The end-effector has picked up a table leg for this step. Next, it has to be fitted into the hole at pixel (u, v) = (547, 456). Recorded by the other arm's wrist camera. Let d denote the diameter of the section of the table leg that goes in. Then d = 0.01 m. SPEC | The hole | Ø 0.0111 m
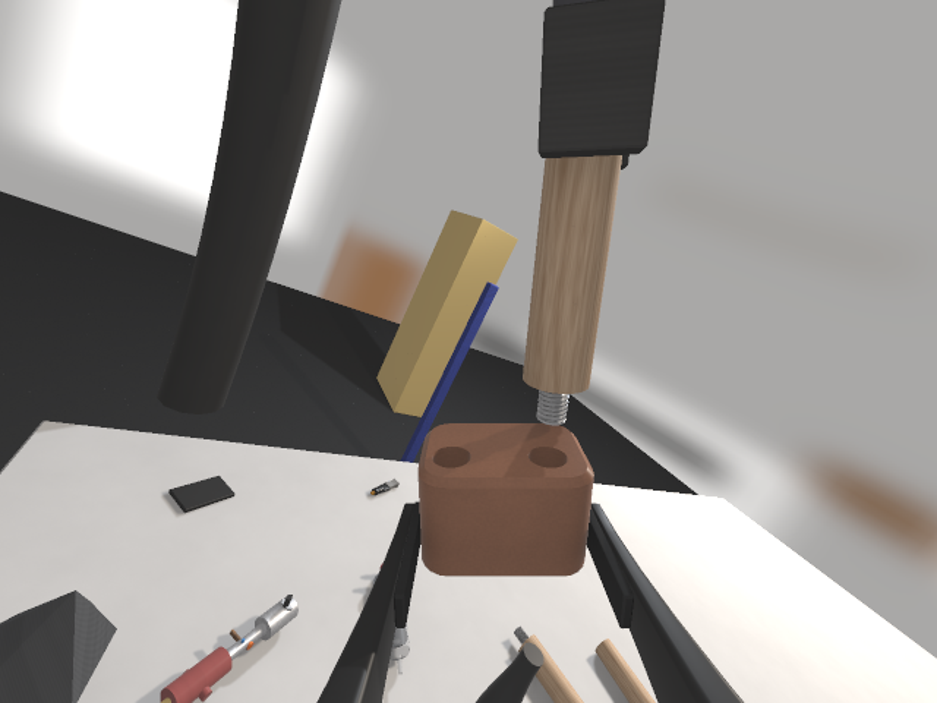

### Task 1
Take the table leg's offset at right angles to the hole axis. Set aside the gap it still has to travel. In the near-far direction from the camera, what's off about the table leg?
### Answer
It's too far from the camera.

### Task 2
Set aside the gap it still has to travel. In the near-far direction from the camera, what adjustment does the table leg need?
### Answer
Move it nearer the camera.

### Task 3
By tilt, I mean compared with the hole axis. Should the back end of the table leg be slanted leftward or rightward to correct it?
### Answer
It should be slanted leftward.

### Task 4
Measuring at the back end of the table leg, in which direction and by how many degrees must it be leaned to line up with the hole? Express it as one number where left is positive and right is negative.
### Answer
+3°

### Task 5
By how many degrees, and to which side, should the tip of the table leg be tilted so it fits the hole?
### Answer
3° to the right
